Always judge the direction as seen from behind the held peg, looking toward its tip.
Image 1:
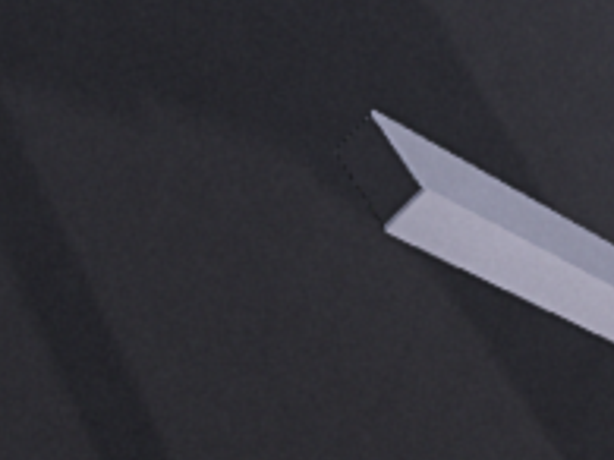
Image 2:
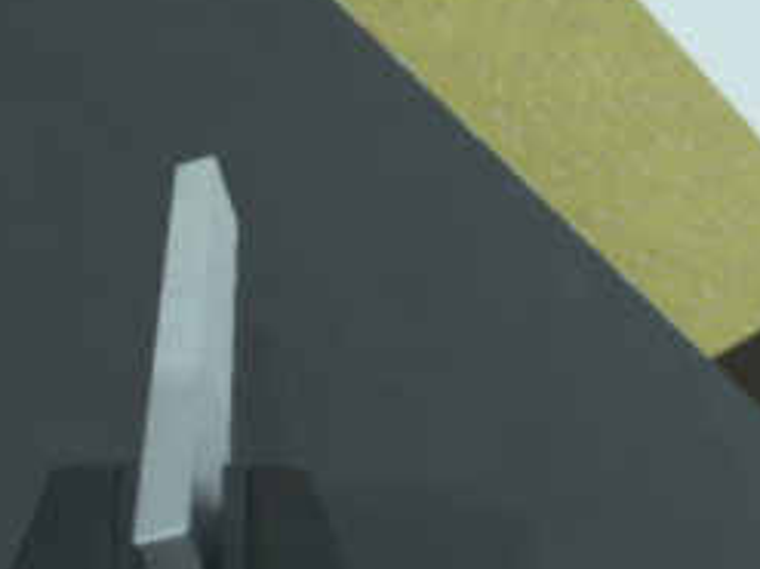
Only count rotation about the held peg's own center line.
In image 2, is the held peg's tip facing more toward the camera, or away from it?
away
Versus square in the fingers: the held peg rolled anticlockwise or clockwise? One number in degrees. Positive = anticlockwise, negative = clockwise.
18.9
